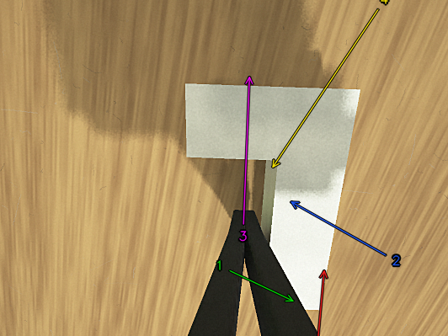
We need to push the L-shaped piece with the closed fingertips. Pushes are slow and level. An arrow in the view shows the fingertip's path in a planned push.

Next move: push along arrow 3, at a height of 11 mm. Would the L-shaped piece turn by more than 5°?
Yes
